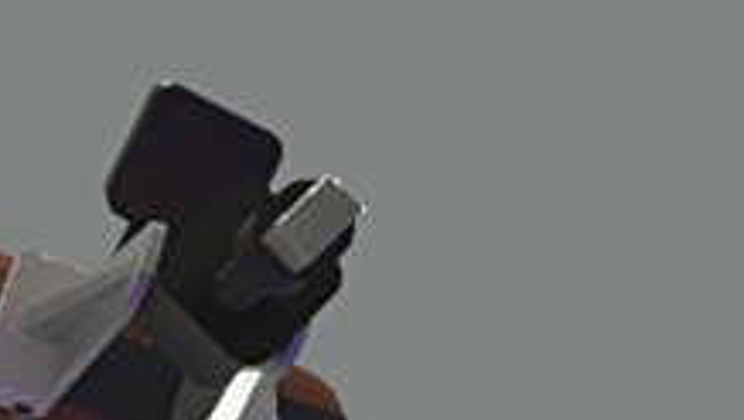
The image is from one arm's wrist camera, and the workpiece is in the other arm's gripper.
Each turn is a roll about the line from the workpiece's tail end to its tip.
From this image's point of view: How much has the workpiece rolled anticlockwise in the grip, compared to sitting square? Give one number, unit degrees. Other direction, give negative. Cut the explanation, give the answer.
-25.7
